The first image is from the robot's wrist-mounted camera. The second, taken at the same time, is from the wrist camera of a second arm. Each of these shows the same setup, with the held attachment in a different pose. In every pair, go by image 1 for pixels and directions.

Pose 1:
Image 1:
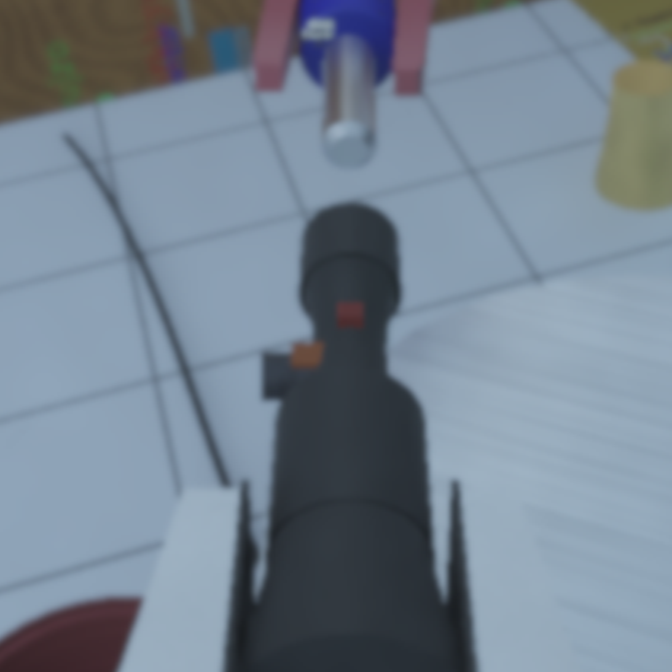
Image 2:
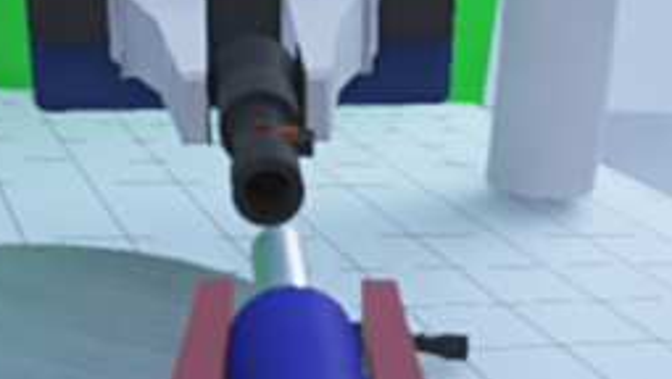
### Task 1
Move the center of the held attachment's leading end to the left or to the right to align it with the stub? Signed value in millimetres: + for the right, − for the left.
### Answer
0

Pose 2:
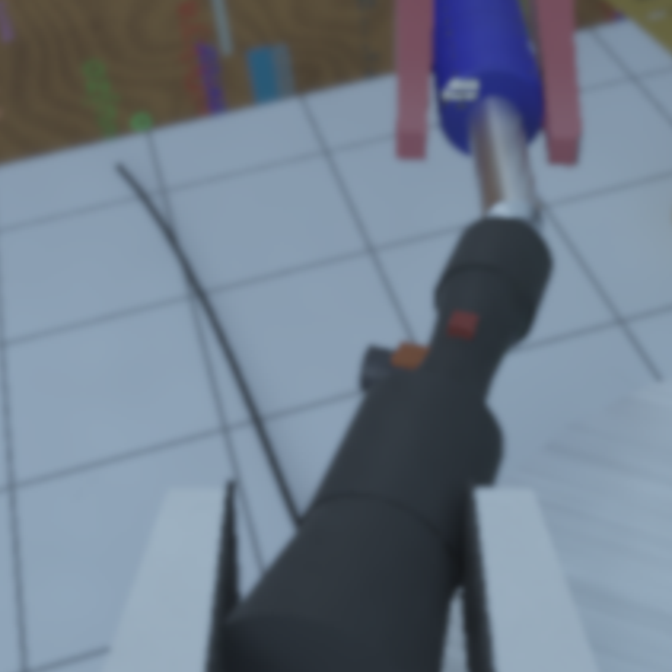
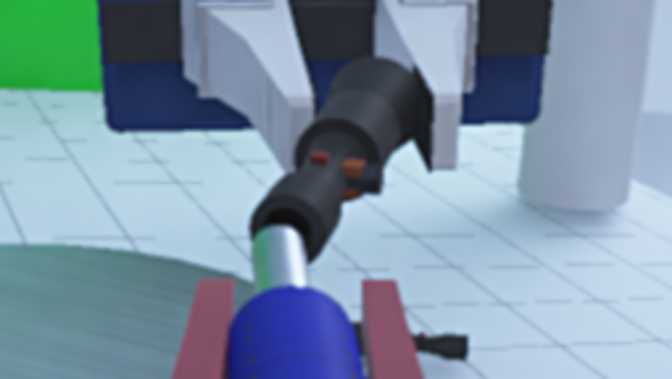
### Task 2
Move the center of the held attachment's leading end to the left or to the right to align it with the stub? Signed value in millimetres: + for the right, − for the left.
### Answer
2
